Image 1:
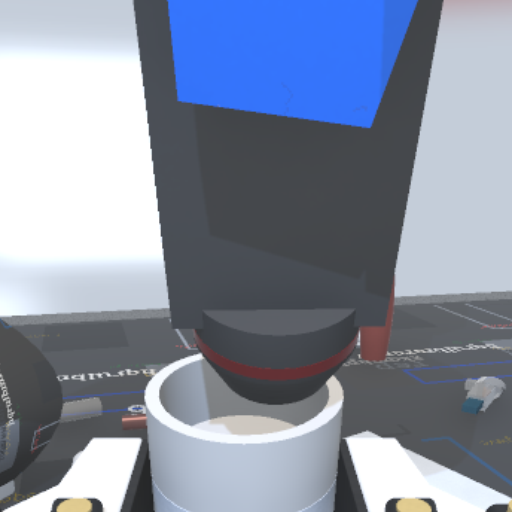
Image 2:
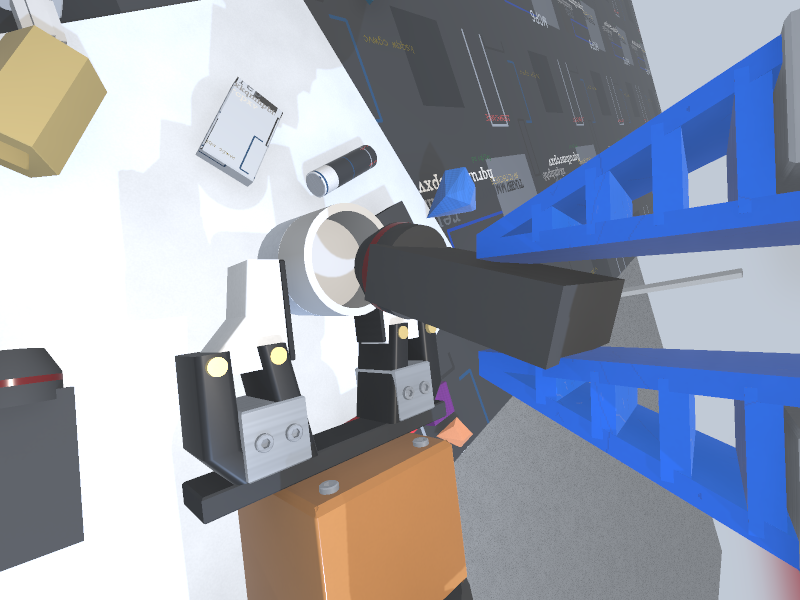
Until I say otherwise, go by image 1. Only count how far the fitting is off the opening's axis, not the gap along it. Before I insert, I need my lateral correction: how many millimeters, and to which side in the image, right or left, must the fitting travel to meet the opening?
5 mm, left
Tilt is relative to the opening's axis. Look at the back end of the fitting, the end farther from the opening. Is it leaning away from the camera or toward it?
Toward it
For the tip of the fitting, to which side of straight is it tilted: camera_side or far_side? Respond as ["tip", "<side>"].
["tip", "far_side"]
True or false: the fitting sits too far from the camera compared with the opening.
False
